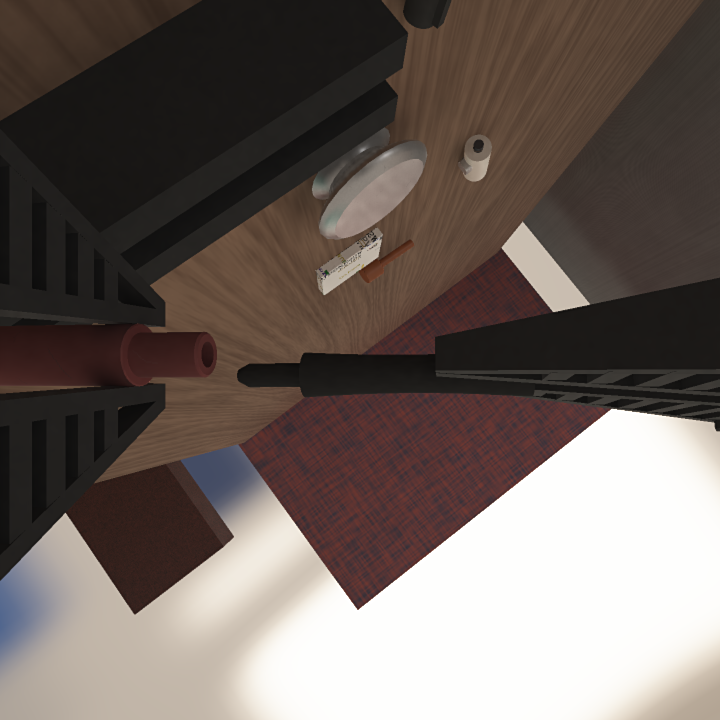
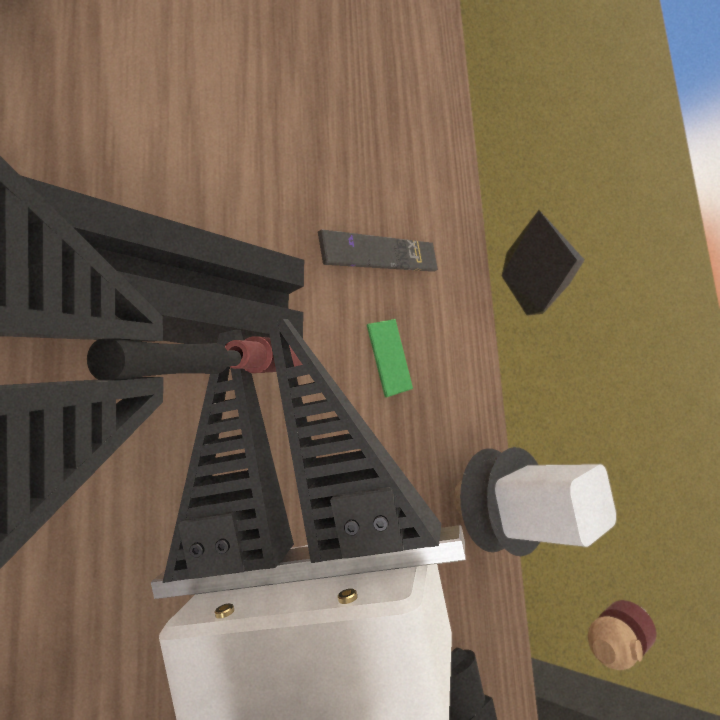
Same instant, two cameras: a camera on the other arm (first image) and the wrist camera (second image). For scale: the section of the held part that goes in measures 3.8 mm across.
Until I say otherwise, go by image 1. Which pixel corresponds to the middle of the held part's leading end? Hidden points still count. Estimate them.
(239, 375)

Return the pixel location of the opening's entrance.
(207, 354)

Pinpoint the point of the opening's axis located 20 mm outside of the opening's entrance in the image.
(325, 353)

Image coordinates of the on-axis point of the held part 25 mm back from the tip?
(395, 373)

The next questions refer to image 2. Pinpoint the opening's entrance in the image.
(235, 354)

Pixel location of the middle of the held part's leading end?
(237, 358)

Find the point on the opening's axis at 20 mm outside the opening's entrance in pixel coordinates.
(193, 353)

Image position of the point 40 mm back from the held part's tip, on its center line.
(126, 359)

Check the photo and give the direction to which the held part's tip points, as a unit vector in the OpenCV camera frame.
[0.20, 0.00, 0.98]

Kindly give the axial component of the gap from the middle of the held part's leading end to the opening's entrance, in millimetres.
6.4 mm

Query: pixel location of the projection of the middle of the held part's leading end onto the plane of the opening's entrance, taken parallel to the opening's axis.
(248, 358)

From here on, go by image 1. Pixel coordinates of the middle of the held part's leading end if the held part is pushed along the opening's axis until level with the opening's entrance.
(202, 375)

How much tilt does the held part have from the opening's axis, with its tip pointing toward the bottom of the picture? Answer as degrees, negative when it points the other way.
1

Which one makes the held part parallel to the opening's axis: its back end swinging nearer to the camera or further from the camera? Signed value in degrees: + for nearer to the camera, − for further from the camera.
0

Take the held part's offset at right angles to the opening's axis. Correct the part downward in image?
No

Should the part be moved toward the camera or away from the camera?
away from the camera
